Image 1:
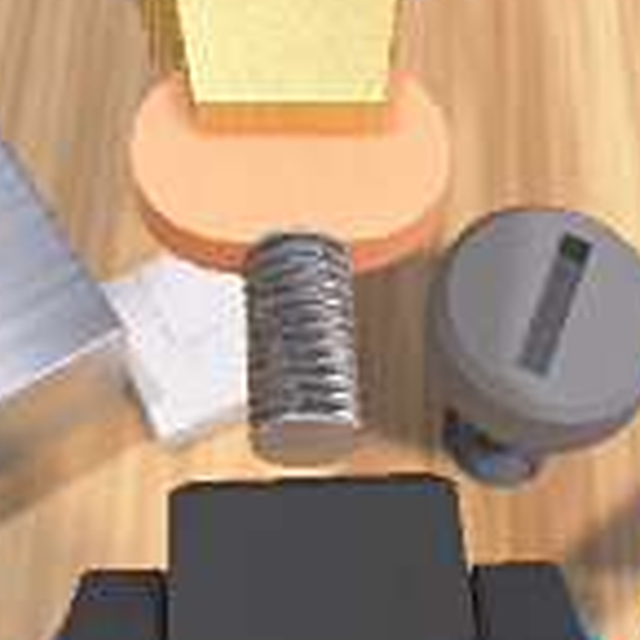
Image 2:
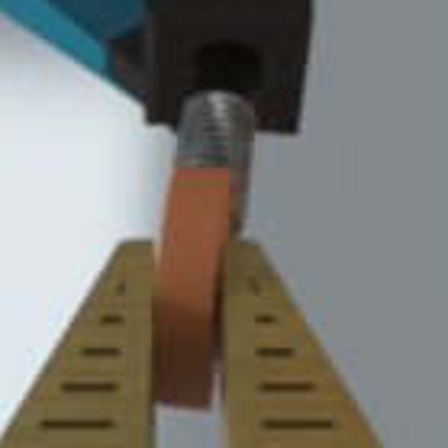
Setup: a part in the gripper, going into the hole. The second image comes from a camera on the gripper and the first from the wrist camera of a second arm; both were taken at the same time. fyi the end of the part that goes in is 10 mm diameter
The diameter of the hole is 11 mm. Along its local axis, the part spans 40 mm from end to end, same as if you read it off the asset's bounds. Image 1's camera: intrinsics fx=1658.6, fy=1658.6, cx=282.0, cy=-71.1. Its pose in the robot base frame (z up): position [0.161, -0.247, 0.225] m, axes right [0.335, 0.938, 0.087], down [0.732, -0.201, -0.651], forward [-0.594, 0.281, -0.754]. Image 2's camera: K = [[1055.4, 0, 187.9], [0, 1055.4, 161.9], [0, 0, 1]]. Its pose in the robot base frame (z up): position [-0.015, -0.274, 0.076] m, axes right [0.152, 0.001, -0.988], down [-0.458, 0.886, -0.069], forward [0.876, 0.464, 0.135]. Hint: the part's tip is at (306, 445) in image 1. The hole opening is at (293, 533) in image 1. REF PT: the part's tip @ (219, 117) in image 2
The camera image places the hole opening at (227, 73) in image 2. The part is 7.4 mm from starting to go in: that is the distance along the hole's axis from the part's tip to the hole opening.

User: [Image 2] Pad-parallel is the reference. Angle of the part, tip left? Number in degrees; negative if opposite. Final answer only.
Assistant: -7

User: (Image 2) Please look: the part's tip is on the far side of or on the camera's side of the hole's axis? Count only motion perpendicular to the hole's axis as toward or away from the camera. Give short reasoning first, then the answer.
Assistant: Image 2: tip at (219, 117), hole at (227, 73)
Image 1: tip at (306, 445), hole at (293, 533)
Let g be the gap along the axis, d the offset away from image 2's camera, and s the offset to the right in image 2
s ≈ -0.6 mm
In image 2 it looks 5.9 mm out along the axis: 0.64 g + 0.77 d = 5.9
In image 1 it looks 7.0 mm out along the axis: 0.91 g - 0.01 d - 0.41 s = 7.0
Solving: g = 7.4 mm, d = 1.5 mm
So: Far side

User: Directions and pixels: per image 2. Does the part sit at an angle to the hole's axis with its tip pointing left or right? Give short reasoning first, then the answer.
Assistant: Tip at (219, 117)
30 mm back along its center line: (192, 296)
If it were straight, that would be at (203, 297)
The difference has a component of 11.2 px left
At about 8.9 px/mm, that's 11.2 / 8.9 = 1.3 mm
Its back end leans asin(1.3 / 30) = 2° that way, so its tip points right
So: Right
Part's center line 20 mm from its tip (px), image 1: (294, 240)
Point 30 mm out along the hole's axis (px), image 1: (276, 226)
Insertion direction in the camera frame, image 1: [0.05, 0.71, -0.70]
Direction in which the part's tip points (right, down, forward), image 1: [0.04, 0.74, -0.67]
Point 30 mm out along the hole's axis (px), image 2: (213, 239)
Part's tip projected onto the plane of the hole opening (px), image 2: (222, 81)
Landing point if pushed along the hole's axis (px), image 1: (311, 529)
